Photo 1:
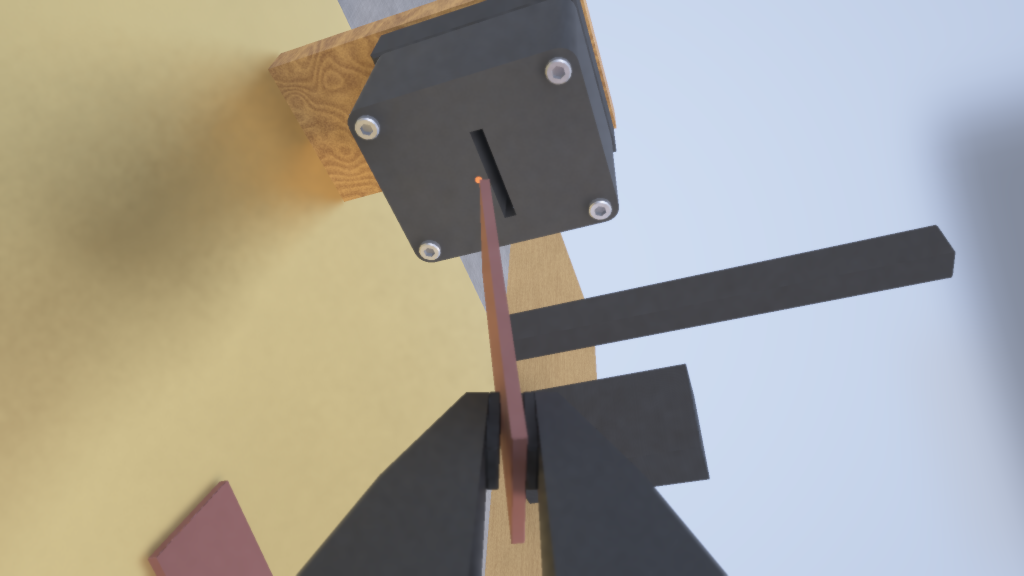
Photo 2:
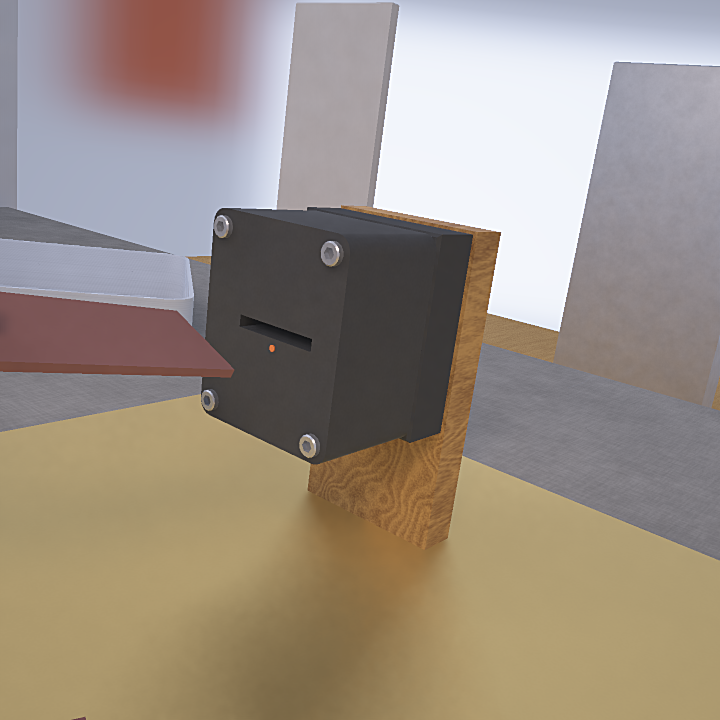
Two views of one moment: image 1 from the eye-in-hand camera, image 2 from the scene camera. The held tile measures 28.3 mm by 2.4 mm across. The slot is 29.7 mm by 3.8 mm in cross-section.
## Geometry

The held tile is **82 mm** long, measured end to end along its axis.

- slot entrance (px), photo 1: [494, 175]
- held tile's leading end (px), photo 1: [485, 227]
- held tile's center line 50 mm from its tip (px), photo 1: [502, 360]
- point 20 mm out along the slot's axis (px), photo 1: [488, 214]
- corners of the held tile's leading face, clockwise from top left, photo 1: [479, 179], [489, 178], [490, 271], [482, 272]
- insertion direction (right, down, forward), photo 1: [0.06, -0.65, 0.76]
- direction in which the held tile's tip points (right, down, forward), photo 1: [-0.10, -0.60, 0.79]
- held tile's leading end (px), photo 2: [203, 342]
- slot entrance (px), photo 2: [274, 332]
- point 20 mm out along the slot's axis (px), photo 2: [220, 339]
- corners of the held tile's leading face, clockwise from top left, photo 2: [177, 310], [235, 369], [231, 377], [174, 318]
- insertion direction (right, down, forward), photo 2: [0.64, -0.13, 0.75]
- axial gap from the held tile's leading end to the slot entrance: 25.6 mm
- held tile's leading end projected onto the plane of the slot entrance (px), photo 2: [274, 333]
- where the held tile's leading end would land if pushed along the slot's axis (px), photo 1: [493, 175]

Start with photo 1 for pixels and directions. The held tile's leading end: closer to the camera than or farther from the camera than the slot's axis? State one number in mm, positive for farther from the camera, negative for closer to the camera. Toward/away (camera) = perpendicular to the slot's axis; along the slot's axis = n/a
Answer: 0.2

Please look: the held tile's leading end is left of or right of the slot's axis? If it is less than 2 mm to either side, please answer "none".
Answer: none

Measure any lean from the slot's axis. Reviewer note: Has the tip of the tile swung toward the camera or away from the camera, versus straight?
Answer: The tip has swung 4° away from the camera.

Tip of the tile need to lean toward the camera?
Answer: Yes

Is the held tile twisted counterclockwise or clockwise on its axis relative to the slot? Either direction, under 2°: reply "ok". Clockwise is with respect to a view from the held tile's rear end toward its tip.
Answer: clockwise

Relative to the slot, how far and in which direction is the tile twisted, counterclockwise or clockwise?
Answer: It's twisted 19° clockwise.
